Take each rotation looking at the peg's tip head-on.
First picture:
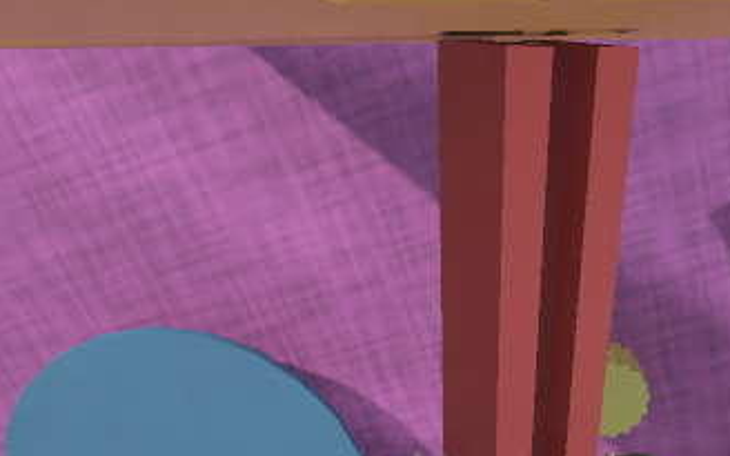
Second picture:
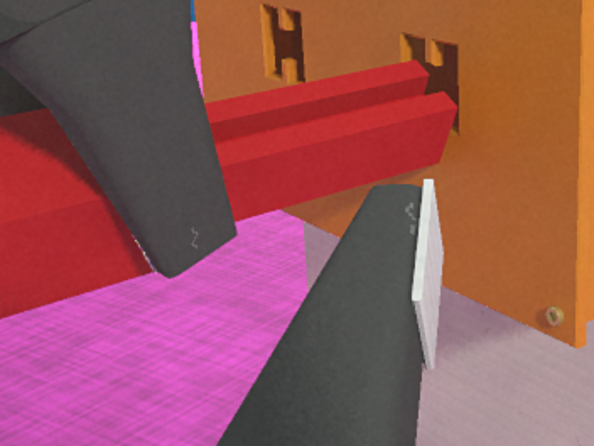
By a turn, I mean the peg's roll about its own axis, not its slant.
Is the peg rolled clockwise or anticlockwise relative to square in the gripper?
anticlockwise
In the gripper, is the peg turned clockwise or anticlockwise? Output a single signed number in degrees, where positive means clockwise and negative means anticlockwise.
-29
